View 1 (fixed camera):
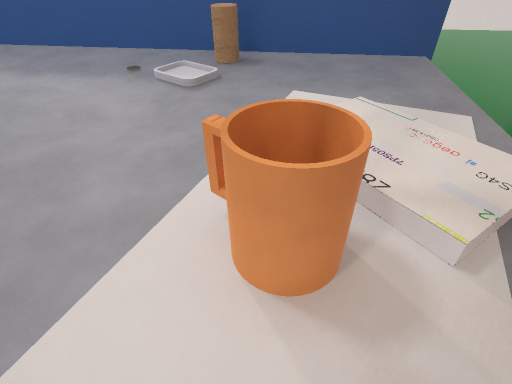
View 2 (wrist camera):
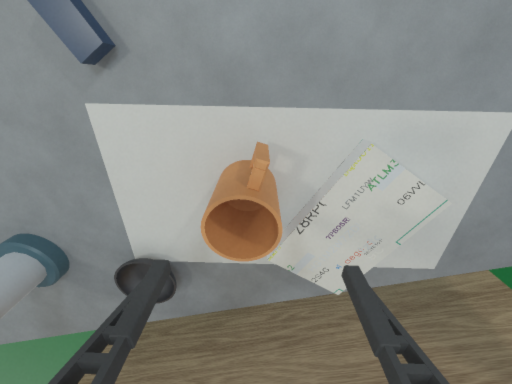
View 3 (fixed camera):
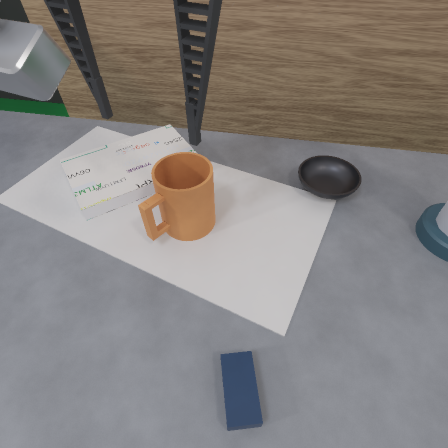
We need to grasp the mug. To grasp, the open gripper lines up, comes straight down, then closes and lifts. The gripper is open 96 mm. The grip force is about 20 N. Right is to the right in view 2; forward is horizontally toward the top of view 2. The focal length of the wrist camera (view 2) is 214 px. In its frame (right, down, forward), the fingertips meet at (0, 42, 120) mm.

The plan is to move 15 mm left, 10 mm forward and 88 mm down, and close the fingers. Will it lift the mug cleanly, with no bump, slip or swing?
Yes

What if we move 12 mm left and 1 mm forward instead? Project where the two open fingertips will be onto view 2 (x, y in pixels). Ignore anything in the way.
(149, 264) and (320, 269)

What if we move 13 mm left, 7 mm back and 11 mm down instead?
(158, 260) and (313, 264)

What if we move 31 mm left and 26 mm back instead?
(128, 295) and (283, 300)

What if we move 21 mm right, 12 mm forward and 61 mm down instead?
(223, 195) and (345, 198)

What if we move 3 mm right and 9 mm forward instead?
(172, 253) and (350, 258)

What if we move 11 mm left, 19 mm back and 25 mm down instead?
(174, 257) and (309, 261)

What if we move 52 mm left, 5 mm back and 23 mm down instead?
(106, 243) and (250, 247)

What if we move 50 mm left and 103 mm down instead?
(159, 185) and (256, 188)
